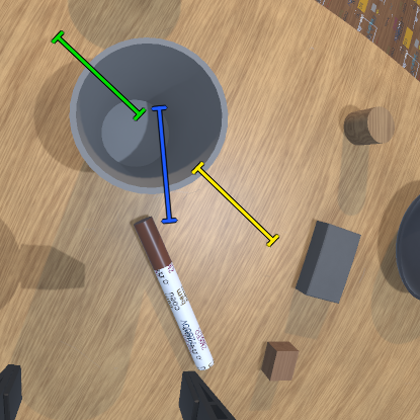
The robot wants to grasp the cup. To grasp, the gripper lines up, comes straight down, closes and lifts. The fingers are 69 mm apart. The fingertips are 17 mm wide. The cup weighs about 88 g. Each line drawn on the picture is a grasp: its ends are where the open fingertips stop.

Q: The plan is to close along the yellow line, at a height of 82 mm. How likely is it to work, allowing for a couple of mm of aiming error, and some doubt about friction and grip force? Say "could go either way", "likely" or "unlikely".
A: unlikely
